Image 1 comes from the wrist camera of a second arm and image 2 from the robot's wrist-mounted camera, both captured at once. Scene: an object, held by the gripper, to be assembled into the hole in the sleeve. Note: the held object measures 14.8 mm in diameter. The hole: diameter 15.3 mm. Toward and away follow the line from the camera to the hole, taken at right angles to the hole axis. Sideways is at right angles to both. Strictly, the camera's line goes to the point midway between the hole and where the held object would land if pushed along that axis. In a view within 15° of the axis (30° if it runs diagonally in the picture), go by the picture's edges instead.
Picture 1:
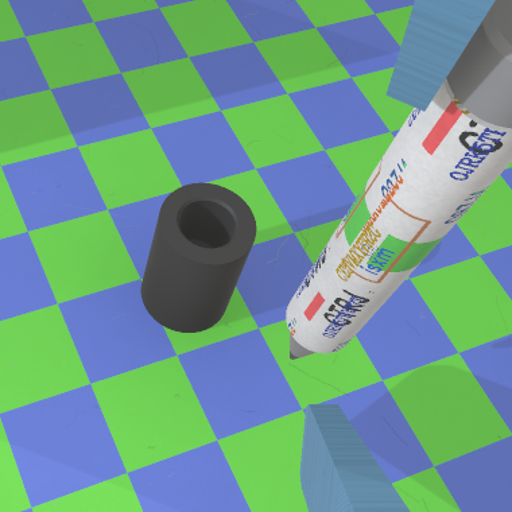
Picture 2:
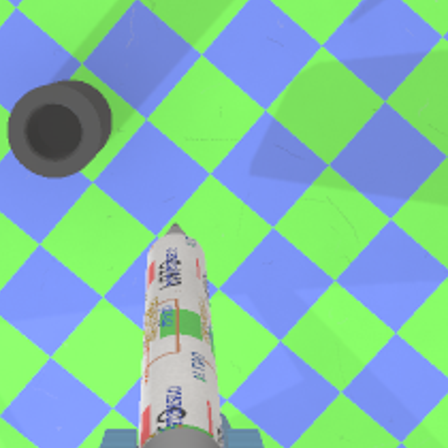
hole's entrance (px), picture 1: (207, 222)
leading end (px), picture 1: (292, 356)
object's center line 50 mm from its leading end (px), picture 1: (350, 280)
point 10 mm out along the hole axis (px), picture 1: (215, 200)
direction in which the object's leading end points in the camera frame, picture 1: [-0.03, 0.46, 0.89]
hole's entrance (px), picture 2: (54, 131)
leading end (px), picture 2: (175, 225)
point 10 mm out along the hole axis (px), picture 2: (48, 134)
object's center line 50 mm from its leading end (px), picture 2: (177, 297)
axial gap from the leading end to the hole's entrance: 1.3 mm
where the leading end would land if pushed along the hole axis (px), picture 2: (175, 224)
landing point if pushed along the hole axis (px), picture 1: (291, 359)
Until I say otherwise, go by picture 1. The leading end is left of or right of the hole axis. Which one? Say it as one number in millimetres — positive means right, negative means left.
32.4
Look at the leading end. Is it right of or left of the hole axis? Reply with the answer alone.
right
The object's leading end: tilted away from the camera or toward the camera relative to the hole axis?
away
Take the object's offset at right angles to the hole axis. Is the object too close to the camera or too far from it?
Too close
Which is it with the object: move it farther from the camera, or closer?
Move it farther from the camera, 27.6 mm.
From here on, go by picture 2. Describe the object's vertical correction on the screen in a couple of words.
Move it up
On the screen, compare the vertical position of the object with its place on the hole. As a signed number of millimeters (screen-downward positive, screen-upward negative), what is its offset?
+26.1 mm
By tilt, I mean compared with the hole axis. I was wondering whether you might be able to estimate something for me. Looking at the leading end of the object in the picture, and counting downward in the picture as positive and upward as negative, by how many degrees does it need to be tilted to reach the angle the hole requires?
+9°
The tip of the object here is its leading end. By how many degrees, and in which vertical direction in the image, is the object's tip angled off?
9° up
